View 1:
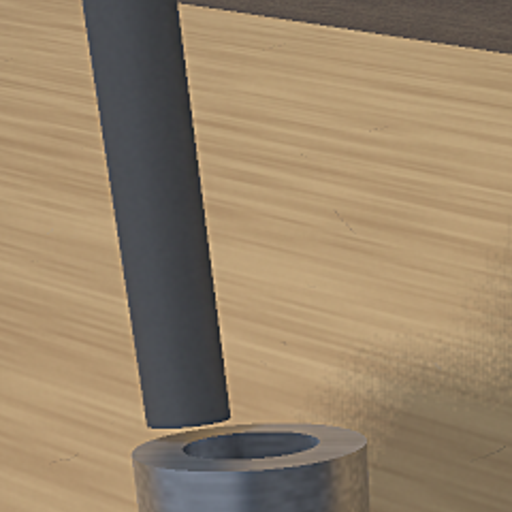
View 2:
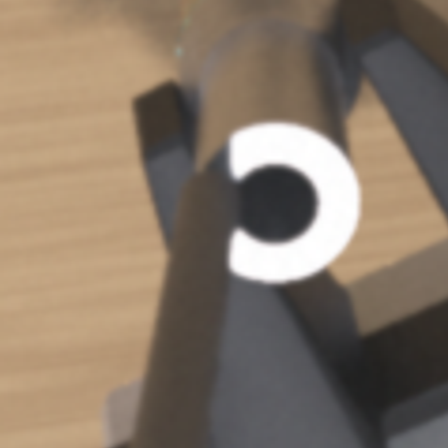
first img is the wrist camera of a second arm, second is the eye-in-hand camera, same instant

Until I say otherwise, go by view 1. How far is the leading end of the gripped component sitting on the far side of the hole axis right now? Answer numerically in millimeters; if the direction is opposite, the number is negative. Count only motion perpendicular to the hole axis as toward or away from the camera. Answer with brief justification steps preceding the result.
View 1: leading end at [189, 421], hole at [251, 444]
View 2: leading end at [210, 198], hole at [275, 204]
Let g be the gap along the axis, d the offset away from view 1's camera, and s the offset to the right in view 1
s ≈ -4.1 mm
In view 1 it looks 1.9 mm out along the axis: 0.98 g + 0.2 d + 0.01 s = 1.9
In view 2 it looks -0.8 mm out along the axis: 0.41 g - 0.72 d - 0.56 s = -0.8
Solving: g = 1.0 mm, d = 4.9 mm
Answer: 4.9
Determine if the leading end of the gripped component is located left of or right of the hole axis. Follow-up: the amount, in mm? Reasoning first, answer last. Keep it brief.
Leading end at [189, 421], hole at [251, 444]
Gap along the axis ≈ 1.0 mm
Pushed straight in, it lands at [190, 435]
Its miss has a component of 59.9 px left
Scale that way ≈ 14.57 px/mm
Offset = 59.9 / 14.57 = 4.1 mm
Answer: Left, 4.1 mm
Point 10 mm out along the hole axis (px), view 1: [239, 294]
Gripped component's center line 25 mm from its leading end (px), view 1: [135, 39]
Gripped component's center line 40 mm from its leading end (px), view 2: [175, 411]
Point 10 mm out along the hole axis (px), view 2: [276, 249]
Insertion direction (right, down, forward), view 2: [-0.01, -0.59, 0.81]
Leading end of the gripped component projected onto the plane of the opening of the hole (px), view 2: [210, 194]
